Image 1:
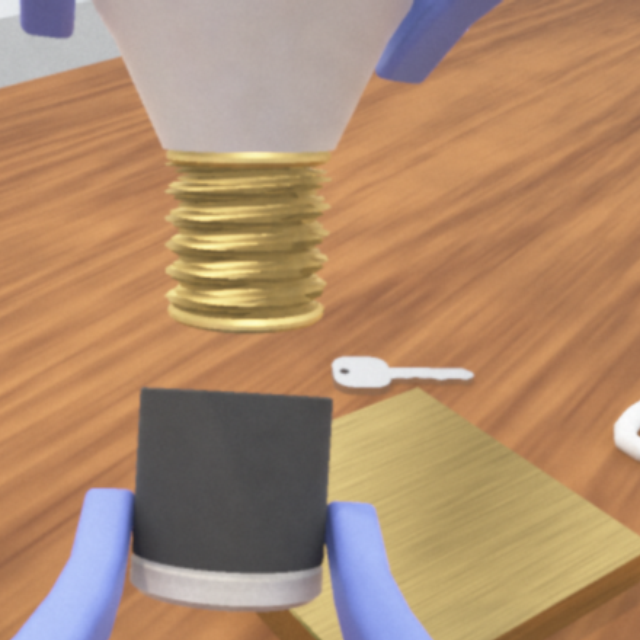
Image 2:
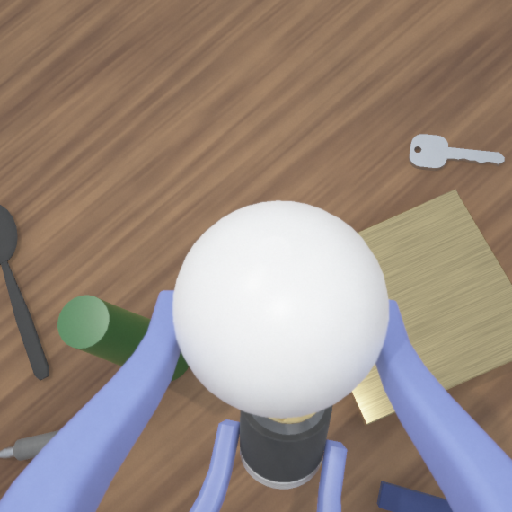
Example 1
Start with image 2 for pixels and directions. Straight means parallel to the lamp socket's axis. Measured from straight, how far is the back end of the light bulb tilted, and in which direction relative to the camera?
18°, toward the camera
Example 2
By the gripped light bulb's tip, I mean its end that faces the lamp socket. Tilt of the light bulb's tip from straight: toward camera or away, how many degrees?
Away, 18°
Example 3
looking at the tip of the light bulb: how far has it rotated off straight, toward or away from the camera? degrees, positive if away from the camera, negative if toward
+18°
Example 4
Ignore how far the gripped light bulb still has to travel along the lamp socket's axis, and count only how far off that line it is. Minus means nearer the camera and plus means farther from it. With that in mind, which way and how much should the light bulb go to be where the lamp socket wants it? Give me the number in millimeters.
+3.5 mm
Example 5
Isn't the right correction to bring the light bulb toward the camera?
No
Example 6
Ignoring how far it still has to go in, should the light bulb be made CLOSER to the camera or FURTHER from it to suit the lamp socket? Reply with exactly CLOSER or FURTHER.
FURTHER
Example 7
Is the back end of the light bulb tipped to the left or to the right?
left
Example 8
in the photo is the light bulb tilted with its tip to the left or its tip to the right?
right
